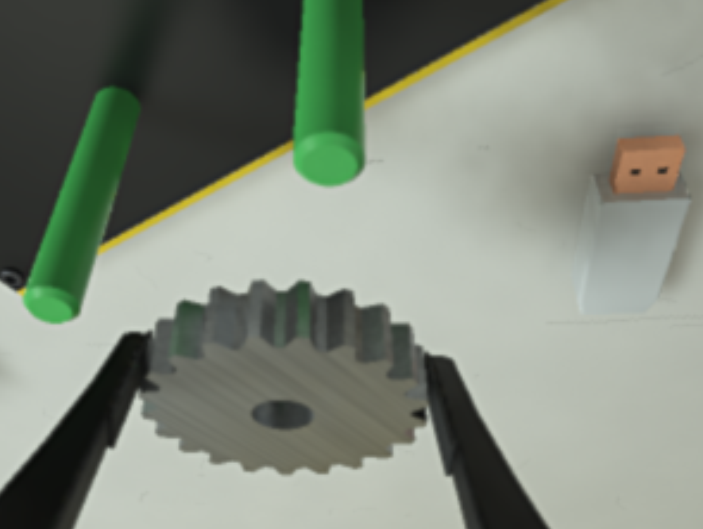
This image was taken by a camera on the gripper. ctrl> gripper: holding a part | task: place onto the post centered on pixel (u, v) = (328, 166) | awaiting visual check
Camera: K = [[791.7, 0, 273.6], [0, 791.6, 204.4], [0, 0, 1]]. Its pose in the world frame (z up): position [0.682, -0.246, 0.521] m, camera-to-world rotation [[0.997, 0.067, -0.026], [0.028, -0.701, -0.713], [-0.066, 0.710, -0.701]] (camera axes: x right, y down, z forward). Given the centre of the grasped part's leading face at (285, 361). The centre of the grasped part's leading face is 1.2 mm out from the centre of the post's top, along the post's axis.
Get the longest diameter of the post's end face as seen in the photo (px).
56
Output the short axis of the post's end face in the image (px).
41
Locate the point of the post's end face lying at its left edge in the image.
(300, 165)
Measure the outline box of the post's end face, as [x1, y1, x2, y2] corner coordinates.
[300, 145, 357, 186]
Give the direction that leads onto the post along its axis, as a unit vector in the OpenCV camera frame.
[0.07, -0.71, 0.70]
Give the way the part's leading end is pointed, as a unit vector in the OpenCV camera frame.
[0.05, -0.74, 0.67]
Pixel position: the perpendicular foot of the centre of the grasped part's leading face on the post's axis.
(328, 173)
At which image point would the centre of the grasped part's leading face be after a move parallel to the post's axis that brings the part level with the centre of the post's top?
(285, 354)
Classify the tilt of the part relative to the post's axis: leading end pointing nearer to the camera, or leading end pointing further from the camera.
nearer
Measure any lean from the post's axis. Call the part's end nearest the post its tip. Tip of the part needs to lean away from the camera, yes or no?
Yes
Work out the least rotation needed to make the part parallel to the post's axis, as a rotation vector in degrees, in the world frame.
[-3, -1, 0]
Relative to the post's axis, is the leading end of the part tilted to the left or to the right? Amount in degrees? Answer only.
1° left
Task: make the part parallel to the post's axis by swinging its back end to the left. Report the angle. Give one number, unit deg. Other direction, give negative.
1
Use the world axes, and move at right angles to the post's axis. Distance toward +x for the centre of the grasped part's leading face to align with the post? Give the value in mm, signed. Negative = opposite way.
4
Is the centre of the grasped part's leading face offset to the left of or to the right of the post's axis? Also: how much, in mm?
4 mm left
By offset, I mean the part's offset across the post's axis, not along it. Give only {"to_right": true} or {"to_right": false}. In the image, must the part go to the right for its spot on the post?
{"to_right": true}
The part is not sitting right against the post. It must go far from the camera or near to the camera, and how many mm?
Near to the camera, by 39 mm.
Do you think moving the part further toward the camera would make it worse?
No
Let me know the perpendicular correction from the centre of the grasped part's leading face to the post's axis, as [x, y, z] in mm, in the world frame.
[3.5, 39.0, 0.0]
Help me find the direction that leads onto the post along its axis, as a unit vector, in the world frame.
[0.00, 0.00, -1.00]
